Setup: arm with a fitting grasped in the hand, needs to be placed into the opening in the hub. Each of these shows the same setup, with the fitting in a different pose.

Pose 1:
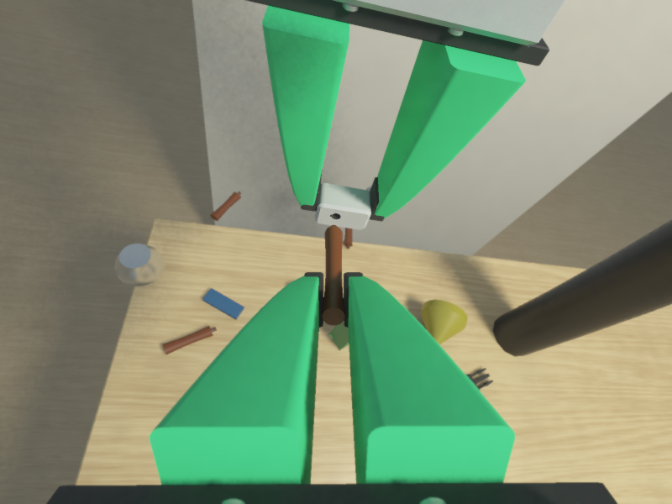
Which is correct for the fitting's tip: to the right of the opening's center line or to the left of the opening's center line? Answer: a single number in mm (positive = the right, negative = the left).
-1.0
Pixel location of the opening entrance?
(336, 216)
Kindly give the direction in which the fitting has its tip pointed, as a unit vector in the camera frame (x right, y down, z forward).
[-0.01, -0.71, 0.71]

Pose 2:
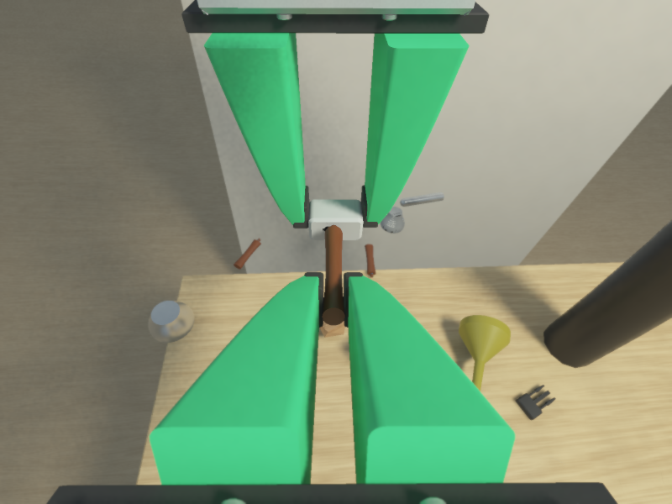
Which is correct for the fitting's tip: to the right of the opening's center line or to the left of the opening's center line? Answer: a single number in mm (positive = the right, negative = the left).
2.6
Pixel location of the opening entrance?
(328, 229)
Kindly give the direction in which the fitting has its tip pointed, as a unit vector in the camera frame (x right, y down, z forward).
[-0.01, -0.71, 0.71]

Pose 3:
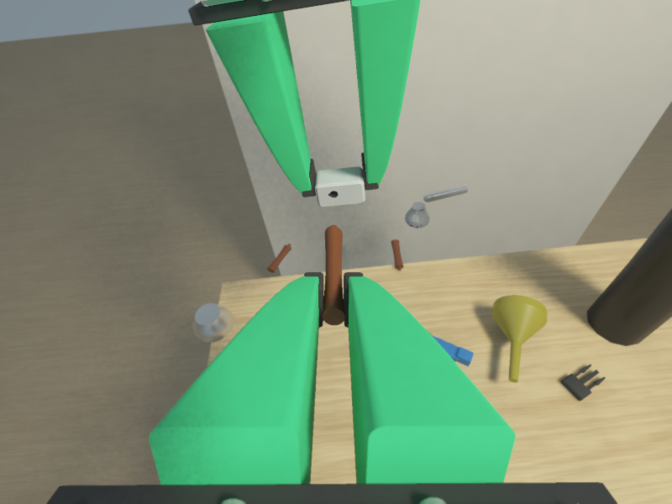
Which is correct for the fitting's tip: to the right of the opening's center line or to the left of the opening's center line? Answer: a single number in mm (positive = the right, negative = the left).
0.0
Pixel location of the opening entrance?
(333, 194)
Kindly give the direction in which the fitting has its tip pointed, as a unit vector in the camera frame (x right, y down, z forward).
[-0.01, -0.71, 0.71]

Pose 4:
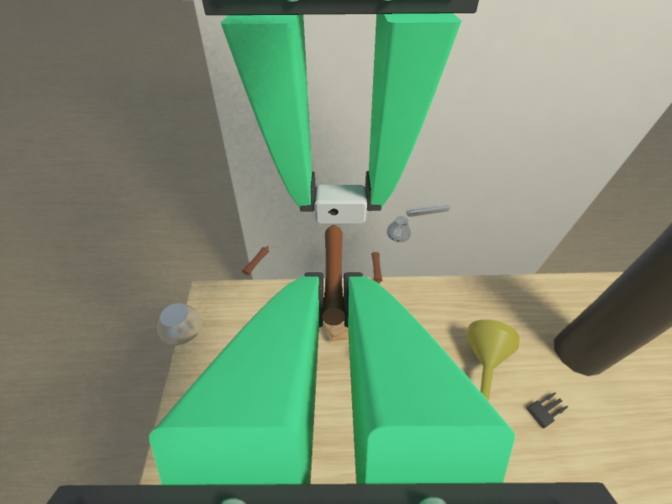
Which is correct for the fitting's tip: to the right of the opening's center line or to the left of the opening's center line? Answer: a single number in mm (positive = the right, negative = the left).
-0.1
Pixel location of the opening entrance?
(333, 212)
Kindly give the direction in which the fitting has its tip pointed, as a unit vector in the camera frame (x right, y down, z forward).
[-0.01, -0.71, 0.71]

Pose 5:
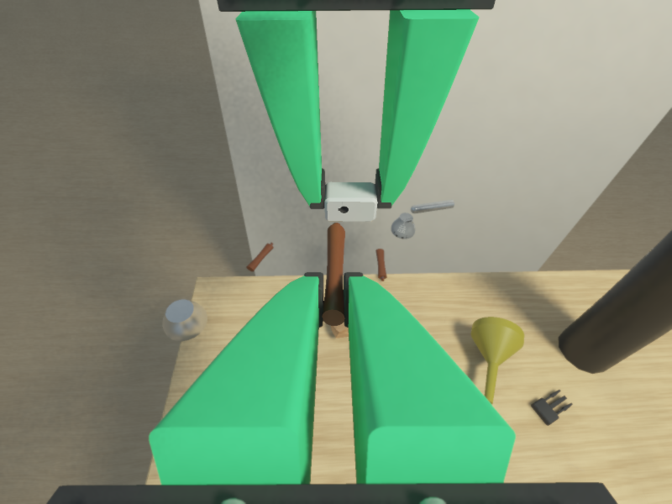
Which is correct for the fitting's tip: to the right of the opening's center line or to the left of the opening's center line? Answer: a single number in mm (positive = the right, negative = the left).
-4.1
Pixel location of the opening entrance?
(344, 209)
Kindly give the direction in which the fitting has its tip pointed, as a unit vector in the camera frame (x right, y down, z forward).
[0.02, -0.74, 0.67]

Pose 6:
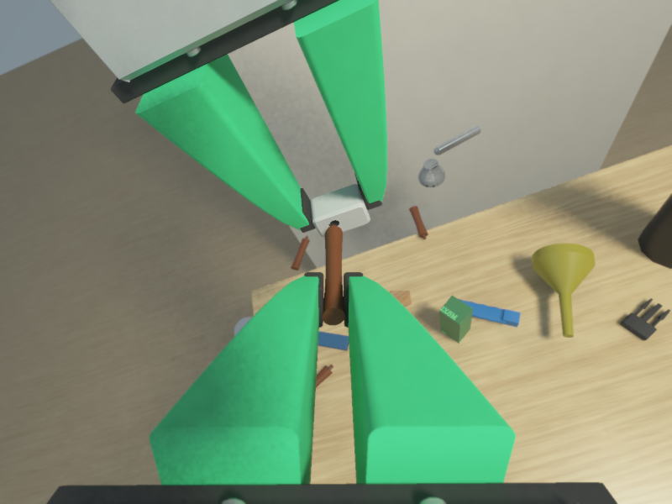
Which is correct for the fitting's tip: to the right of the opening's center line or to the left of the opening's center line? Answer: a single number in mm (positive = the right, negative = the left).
-0.9
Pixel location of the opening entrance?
(334, 223)
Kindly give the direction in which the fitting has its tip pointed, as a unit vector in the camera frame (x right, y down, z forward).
[-0.01, -0.71, 0.71]

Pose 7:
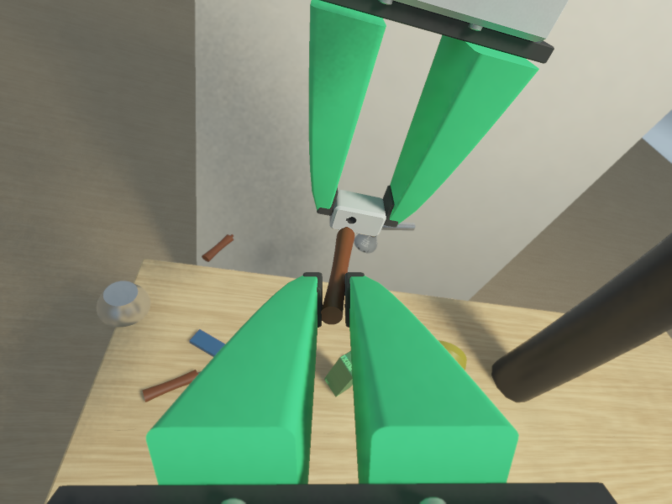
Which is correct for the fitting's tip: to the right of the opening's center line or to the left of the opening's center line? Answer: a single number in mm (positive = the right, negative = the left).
-2.9
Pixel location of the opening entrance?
(351, 220)
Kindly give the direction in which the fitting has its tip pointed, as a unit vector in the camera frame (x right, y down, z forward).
[0.13, -0.68, 0.72]

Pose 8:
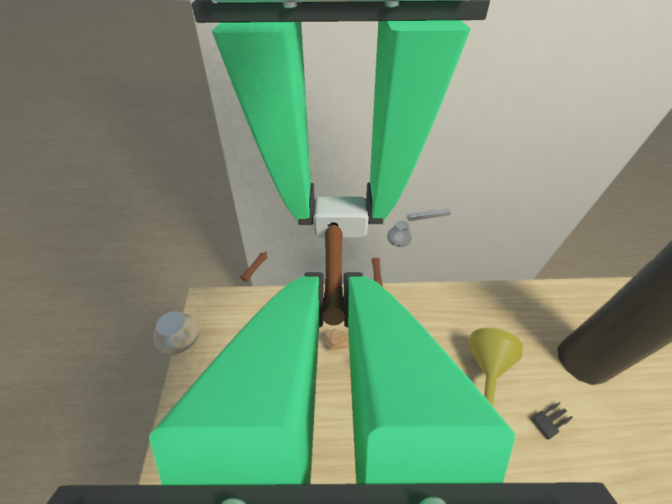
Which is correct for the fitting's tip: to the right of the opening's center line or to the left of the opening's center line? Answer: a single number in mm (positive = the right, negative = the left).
0.0
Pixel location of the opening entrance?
(333, 225)
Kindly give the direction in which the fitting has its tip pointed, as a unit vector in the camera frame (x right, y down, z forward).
[-0.01, -0.71, 0.71]
